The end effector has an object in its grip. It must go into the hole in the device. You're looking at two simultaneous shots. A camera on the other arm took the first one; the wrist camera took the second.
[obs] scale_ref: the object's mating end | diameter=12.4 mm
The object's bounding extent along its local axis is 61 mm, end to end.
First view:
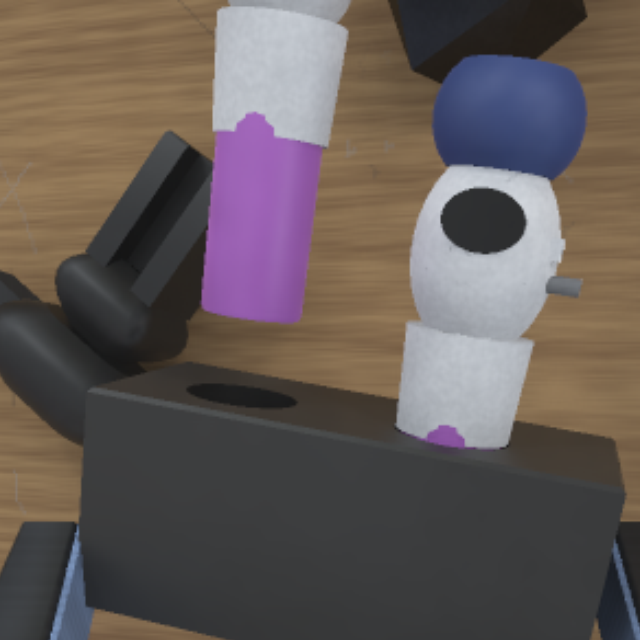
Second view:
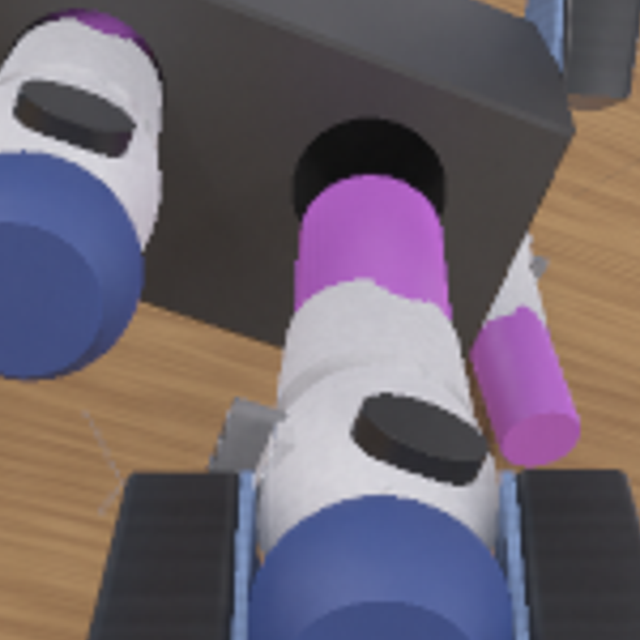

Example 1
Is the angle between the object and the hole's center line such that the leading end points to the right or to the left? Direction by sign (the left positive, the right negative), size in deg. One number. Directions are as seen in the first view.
0.0
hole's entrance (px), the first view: x=242, y=395
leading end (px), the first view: x=251, y=314
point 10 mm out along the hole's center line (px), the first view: x=250, y=315
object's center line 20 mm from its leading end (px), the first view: x=270, y=140
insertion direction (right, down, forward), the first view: [-0.14, 0.94, 0.32]
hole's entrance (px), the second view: x=369, y=191
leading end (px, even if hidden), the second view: x=370, y=239
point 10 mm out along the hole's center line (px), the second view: x=370, y=239
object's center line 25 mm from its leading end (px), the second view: x=374, y=383
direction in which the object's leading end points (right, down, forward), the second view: [-0.02, -0.57, 0.82]
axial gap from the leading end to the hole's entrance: 10.1 mm
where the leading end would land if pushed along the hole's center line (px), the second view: x=369, y=191
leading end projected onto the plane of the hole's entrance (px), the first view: x=242, y=395
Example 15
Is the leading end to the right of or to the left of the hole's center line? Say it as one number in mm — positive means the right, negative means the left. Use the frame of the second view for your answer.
0.0
